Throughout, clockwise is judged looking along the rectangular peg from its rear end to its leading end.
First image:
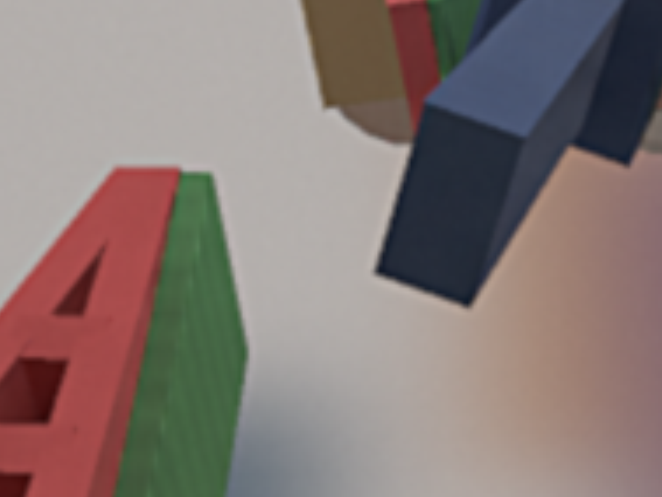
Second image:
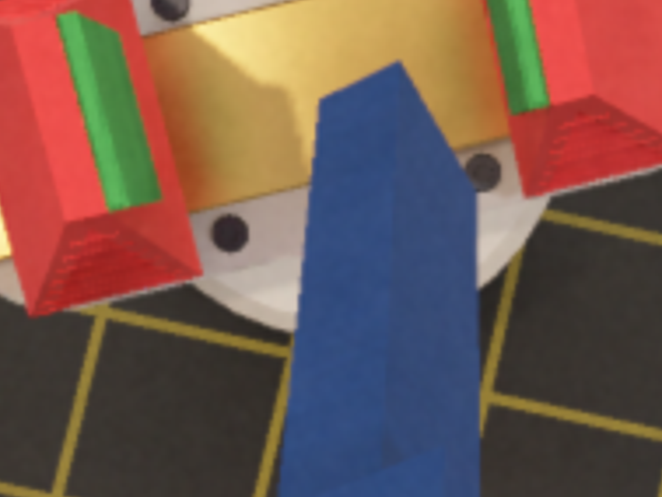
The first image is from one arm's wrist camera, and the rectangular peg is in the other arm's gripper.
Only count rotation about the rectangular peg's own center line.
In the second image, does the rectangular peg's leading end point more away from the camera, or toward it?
Away
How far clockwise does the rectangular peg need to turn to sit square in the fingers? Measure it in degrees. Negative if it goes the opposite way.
28
